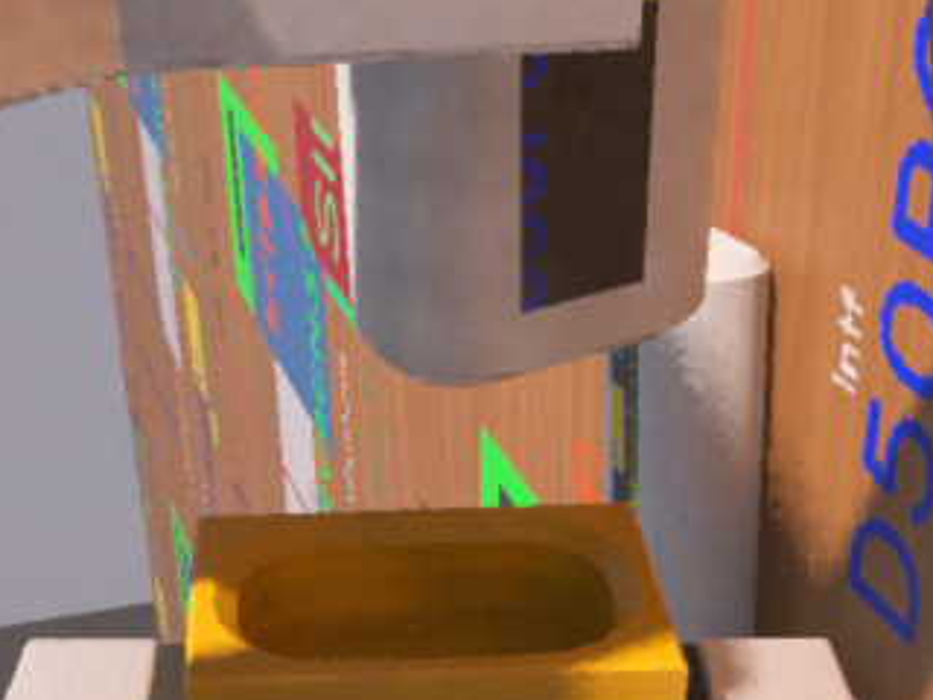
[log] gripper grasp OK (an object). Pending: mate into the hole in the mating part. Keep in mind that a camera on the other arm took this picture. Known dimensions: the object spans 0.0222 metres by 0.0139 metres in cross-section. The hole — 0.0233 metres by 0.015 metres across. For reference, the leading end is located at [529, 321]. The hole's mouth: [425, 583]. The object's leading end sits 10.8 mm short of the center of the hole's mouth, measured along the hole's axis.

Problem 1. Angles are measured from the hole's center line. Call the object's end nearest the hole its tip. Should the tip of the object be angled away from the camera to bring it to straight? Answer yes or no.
no

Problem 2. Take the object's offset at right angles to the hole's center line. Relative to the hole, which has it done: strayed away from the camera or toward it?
away

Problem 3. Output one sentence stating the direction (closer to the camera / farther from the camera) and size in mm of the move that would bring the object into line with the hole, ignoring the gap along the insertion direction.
Move it 14.8 mm closer to the camera.

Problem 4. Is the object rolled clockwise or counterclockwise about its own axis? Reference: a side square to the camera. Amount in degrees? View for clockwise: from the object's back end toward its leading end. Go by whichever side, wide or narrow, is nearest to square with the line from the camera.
27° counterclockwise

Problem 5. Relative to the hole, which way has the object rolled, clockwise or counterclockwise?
Counterclockwise

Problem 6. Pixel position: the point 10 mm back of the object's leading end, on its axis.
[530, 170]

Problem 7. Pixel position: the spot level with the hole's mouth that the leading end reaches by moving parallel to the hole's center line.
[524, 476]

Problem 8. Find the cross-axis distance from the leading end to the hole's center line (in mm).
16.1
